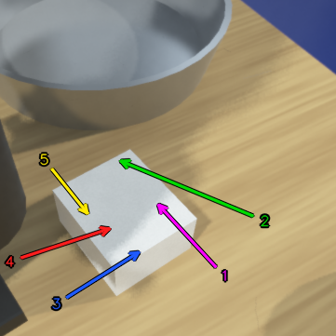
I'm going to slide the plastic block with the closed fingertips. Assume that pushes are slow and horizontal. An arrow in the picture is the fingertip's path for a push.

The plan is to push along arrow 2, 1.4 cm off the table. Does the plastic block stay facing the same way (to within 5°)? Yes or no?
No
